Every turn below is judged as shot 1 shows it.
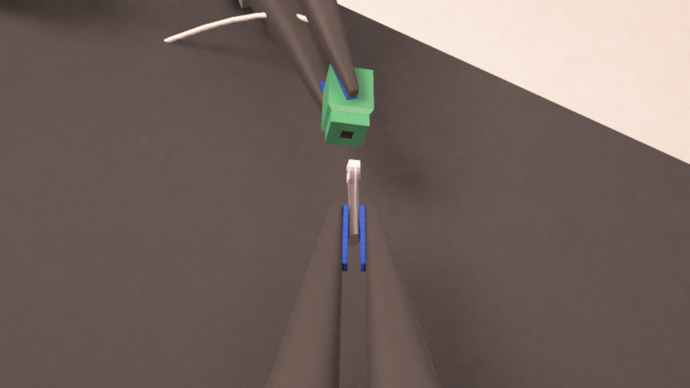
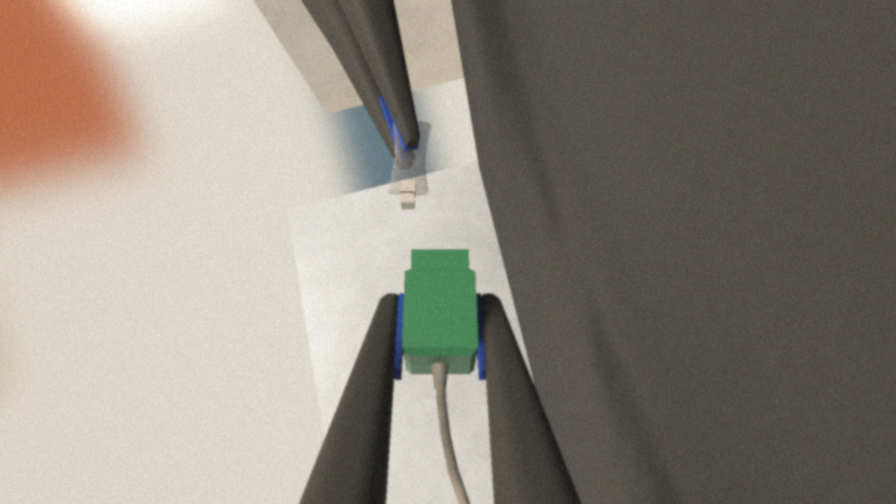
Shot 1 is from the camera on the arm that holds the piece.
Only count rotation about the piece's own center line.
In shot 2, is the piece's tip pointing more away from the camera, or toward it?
toward
